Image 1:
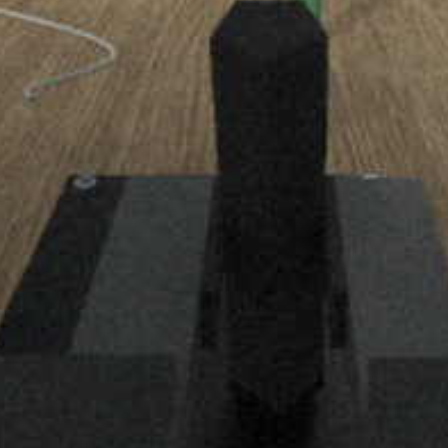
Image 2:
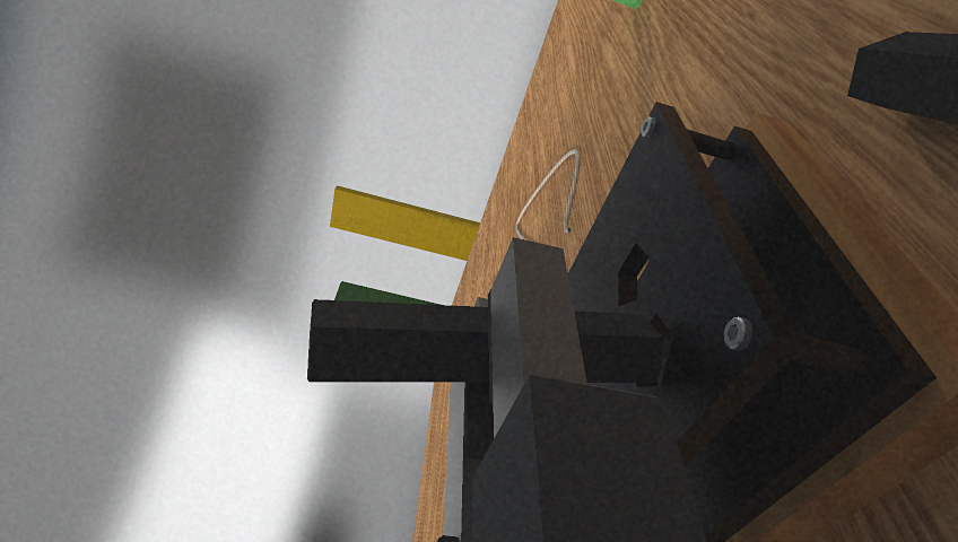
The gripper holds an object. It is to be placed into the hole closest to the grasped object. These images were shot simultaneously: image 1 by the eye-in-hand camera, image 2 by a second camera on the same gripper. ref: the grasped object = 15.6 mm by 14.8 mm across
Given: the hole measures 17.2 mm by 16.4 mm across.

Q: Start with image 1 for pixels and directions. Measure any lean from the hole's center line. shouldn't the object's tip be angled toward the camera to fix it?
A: yes
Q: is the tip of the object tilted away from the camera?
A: yes
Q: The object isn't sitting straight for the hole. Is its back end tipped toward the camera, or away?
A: Toward
